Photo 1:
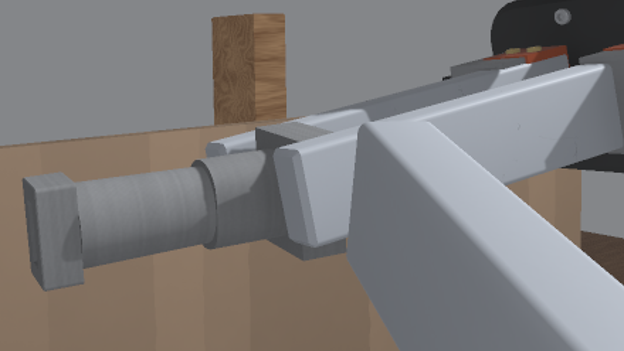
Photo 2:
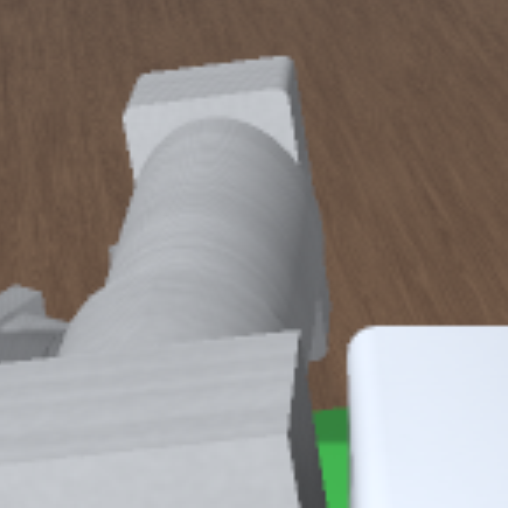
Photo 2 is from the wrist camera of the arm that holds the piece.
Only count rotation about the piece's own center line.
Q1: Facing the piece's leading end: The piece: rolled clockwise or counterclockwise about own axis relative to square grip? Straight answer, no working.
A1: Clockwise
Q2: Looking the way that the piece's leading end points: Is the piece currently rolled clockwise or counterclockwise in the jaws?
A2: Counterclockwise
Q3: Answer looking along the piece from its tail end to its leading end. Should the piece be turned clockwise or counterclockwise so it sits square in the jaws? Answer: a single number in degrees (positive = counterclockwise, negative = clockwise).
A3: -8
